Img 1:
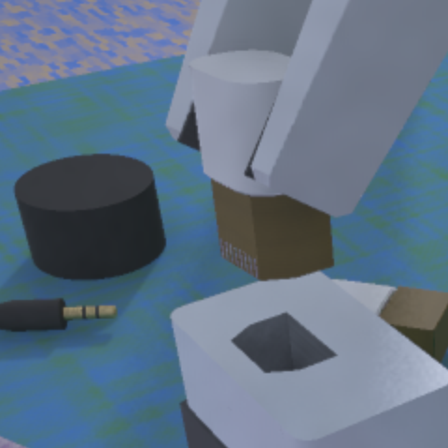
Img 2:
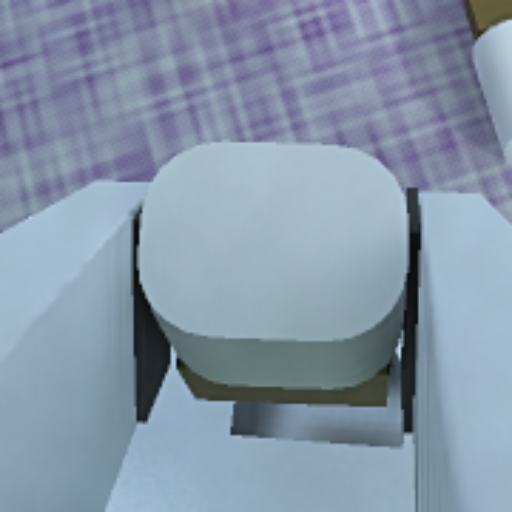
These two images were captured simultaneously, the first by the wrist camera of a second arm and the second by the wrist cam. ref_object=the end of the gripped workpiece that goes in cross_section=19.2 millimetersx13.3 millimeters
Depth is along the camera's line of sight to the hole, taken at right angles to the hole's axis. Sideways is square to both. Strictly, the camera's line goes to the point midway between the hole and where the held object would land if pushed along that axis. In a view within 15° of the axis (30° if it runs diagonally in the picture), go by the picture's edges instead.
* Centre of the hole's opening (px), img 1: x=280, y=344
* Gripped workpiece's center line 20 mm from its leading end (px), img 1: x=261, y=151

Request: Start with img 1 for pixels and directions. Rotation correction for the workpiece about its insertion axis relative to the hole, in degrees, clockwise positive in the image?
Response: +3.2

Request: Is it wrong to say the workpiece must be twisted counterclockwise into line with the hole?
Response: Yes

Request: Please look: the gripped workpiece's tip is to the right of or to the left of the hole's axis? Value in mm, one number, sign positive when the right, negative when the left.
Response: 0.8

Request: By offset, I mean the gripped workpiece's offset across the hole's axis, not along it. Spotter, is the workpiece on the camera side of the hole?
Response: Yes

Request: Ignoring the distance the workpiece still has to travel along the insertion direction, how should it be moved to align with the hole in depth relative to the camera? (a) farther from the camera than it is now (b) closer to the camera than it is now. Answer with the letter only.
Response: a
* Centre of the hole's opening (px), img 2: x=321, y=383
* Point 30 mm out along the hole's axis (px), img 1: x=260, y=199
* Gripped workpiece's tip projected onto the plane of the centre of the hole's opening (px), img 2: x=313, y=386
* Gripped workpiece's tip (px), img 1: x=273, y=260
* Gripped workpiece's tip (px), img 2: x=293, y=340

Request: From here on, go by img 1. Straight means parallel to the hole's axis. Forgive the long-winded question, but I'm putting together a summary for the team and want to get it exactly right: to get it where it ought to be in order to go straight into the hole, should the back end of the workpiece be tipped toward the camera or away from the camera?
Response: Toward

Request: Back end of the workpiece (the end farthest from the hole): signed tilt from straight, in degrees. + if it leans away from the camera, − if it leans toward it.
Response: 5.3°
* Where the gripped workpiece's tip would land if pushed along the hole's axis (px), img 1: x=284, y=346
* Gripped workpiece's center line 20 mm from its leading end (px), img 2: x=282, y=287
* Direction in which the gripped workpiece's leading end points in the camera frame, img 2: [-0.02, 0.39, 0.92]

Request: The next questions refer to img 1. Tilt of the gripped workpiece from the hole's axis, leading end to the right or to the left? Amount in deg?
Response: 0.9° left
